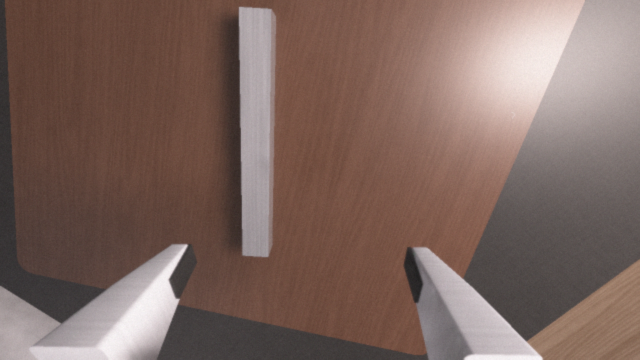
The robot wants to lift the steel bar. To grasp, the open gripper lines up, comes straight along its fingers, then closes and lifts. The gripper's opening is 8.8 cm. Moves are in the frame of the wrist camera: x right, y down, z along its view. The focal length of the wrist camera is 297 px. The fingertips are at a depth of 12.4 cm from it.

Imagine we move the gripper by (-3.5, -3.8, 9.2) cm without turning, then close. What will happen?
It's held firmly, and lifts cleanly.

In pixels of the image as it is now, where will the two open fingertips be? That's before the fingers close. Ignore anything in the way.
(199, 170) and (320, 171)

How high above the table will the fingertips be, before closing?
0.7 cm

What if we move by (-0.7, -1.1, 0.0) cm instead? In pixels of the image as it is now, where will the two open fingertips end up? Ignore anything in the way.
(177, 227) and (387, 230)

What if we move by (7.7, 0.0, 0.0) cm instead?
(378, 253) and (590, 256)
